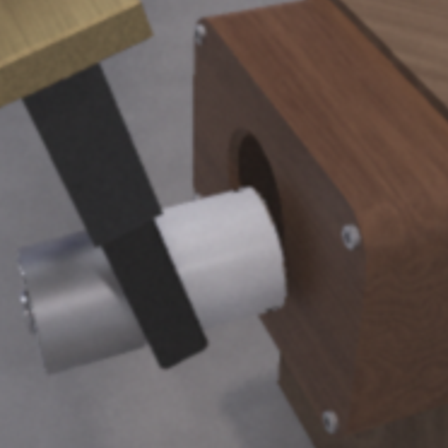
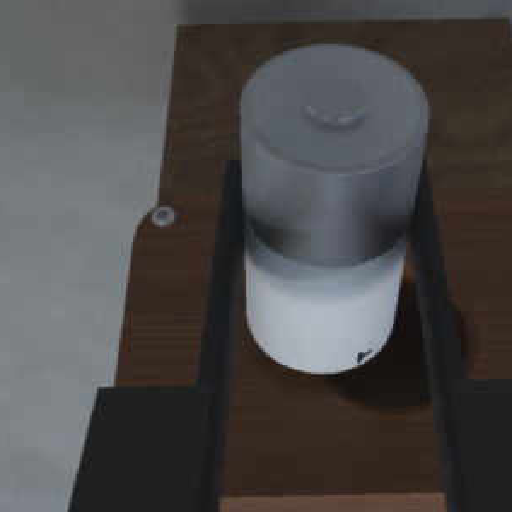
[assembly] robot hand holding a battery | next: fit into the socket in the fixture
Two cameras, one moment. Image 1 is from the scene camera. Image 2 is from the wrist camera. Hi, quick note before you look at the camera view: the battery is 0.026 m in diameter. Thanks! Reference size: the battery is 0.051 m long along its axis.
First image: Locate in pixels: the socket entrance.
(254, 196)

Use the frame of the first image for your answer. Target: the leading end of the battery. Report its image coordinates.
(265, 246)

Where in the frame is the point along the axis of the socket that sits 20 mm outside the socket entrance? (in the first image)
(167, 217)

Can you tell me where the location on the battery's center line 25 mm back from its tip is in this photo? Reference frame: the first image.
(150, 278)

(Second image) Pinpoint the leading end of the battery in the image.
(320, 310)

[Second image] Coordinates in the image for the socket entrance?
(392, 333)

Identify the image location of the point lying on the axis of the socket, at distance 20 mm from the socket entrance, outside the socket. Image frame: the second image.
(397, 272)

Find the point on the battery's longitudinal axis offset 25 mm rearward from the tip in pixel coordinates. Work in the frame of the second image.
(326, 220)

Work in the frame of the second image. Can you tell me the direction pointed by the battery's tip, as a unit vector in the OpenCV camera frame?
[-0.04, 0.66, 0.75]

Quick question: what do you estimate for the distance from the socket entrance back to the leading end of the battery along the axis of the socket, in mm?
3

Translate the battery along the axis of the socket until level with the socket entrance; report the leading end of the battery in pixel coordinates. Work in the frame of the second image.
(320, 318)

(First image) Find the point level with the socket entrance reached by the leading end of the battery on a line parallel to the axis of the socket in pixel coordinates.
(277, 243)

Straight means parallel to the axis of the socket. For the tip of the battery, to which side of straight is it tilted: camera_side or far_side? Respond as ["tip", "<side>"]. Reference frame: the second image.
["tip", "camera_side"]

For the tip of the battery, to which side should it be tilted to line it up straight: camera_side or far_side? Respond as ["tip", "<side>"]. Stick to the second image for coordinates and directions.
["tip", "far_side"]

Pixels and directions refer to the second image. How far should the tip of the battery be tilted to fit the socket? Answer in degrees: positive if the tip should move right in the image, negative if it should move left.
+3°

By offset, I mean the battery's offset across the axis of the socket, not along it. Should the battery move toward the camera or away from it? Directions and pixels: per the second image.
toward

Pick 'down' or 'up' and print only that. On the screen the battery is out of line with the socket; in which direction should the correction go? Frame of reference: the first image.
up

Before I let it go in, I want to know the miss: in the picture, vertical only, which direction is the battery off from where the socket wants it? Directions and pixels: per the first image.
Down
